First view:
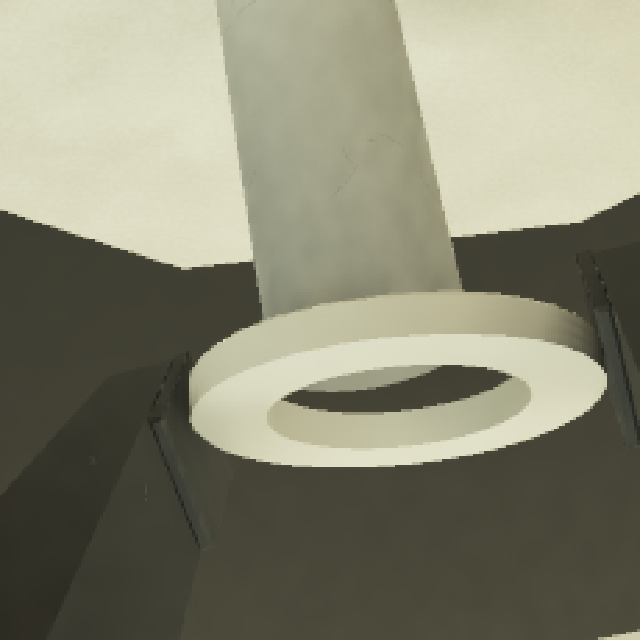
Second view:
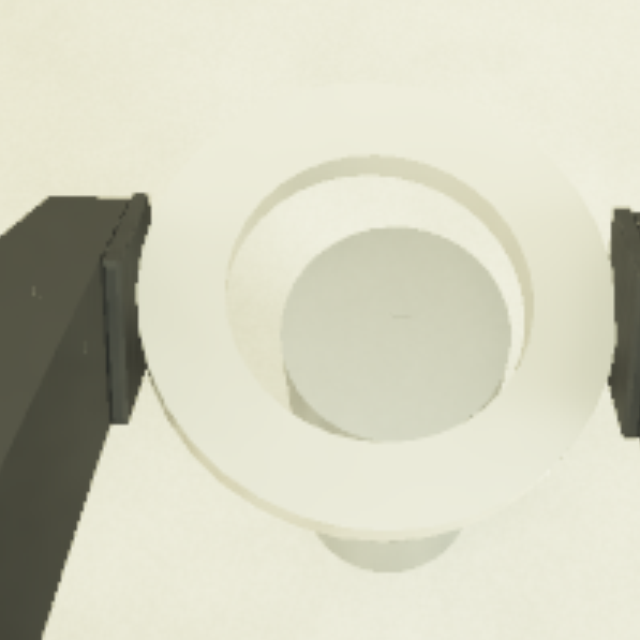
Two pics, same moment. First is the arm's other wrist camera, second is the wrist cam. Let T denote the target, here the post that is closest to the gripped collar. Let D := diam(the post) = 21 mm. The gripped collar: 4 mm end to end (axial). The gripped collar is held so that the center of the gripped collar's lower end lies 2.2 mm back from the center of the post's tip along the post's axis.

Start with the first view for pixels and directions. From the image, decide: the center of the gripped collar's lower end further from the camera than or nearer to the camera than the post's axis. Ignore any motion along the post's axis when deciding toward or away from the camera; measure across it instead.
Further

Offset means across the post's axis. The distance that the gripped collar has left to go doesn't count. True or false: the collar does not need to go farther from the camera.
True

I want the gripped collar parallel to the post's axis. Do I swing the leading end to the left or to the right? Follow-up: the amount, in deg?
Left, 6°

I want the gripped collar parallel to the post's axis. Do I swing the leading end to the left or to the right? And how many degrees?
Left, 6°

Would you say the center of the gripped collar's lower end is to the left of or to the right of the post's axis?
Right

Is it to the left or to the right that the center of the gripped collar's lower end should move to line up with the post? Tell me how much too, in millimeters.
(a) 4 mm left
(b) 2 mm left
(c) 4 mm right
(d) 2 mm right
b

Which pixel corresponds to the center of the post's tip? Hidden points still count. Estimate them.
(372, 353)

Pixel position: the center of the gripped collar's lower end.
(395, 371)

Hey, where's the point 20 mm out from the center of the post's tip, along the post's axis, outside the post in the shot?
(409, 539)

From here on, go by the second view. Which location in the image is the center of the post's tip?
(395, 331)

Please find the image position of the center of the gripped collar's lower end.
(375, 310)

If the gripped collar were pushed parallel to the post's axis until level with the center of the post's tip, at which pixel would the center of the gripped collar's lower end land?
(375, 319)

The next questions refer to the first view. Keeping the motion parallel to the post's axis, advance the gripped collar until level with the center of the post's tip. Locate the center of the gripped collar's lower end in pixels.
(391, 352)

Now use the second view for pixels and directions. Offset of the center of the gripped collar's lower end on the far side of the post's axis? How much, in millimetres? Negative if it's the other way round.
+1

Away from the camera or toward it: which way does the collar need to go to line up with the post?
toward
